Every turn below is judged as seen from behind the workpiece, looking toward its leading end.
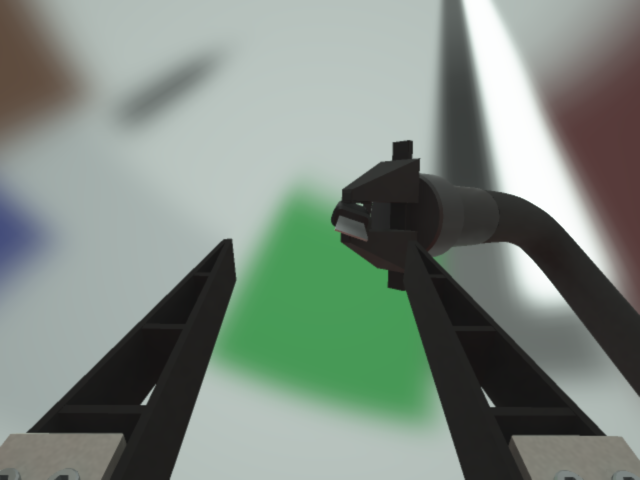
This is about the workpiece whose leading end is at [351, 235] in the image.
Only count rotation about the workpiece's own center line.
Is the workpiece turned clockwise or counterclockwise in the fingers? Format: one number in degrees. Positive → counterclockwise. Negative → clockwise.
17
